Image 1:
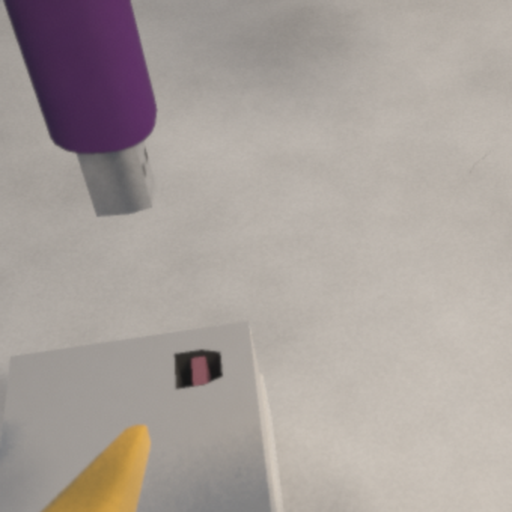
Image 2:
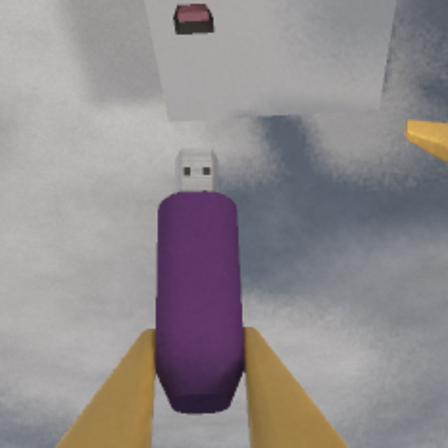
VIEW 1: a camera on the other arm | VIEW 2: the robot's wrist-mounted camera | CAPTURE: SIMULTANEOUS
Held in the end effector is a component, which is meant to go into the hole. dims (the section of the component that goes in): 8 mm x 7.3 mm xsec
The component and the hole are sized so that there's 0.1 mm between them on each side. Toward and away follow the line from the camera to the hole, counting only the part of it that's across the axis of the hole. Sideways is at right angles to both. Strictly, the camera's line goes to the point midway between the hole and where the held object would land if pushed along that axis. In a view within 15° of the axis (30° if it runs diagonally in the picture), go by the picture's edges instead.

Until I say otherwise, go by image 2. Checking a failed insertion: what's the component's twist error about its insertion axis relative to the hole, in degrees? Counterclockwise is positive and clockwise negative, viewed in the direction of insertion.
-5°
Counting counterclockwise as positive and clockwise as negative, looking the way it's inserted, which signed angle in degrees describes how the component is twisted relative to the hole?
-5°
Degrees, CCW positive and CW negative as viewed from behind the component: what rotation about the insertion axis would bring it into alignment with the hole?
5°
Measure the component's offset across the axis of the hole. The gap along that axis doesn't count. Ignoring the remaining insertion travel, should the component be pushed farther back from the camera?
No.
